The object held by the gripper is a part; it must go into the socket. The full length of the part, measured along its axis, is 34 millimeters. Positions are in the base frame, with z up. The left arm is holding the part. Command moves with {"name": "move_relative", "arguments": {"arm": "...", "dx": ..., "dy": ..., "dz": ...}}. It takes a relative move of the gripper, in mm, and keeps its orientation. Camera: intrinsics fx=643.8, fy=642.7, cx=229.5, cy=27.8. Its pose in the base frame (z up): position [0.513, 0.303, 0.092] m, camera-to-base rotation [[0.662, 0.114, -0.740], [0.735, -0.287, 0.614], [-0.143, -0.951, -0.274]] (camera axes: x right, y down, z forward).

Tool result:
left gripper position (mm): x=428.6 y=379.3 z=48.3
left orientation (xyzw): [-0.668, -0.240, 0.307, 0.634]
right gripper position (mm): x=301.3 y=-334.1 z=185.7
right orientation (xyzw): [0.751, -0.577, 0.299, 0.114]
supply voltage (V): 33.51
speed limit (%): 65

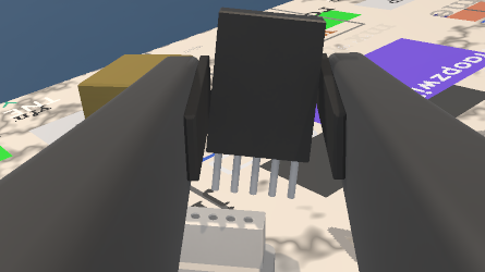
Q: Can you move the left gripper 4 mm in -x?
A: {"name": "move_relative", "arguments": {"arm": "left", "dx": -4.0, "dy": 0.0, "dz": 0.0}}
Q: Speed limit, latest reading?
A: 65%
